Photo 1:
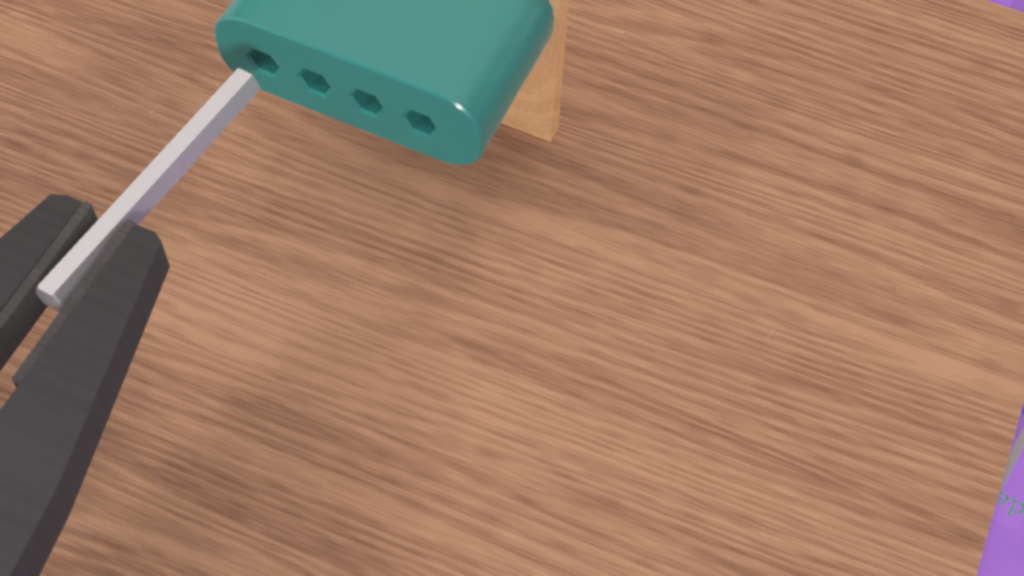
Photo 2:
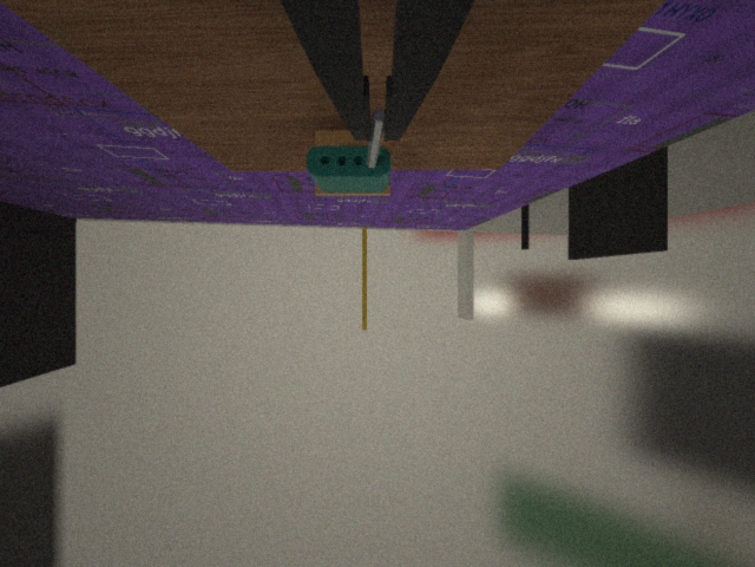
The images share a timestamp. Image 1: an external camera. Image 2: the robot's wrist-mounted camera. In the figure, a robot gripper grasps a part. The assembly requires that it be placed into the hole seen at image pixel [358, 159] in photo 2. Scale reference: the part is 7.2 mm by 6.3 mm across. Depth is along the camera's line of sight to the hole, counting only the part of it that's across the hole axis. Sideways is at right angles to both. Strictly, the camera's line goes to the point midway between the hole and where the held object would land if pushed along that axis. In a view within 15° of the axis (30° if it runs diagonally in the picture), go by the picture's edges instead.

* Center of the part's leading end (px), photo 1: (248, 80)
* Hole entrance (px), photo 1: (314, 83)
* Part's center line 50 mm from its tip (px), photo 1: (97, 245)
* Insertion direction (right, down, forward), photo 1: [0.42, -0.77, 0.48]
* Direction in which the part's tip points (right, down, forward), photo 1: [0.49, -0.71, 0.50]
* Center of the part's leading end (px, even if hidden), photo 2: (371, 163)
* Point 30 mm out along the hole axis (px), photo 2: (355, 139)
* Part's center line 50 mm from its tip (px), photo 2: (376, 129)
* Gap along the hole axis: 9.9 mm
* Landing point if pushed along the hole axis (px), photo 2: (371, 169)
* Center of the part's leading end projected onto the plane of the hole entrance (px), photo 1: (271, 47)
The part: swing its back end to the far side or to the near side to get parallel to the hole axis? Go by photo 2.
Far side
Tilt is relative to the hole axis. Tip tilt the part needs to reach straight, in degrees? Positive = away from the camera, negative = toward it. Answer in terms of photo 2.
-4°
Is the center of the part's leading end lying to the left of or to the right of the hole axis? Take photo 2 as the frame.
Right
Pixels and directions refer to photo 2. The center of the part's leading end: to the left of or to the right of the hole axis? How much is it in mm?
Right, 8.9 mm
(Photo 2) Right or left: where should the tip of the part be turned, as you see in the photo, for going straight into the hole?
right
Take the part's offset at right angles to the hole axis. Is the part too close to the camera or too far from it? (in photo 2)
Too close
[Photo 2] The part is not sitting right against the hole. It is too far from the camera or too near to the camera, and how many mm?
Too near to the camera, by 8.0 mm.
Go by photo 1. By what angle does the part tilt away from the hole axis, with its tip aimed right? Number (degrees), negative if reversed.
6
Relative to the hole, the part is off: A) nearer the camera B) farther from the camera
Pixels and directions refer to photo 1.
A
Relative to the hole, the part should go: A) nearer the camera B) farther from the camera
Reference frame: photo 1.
B
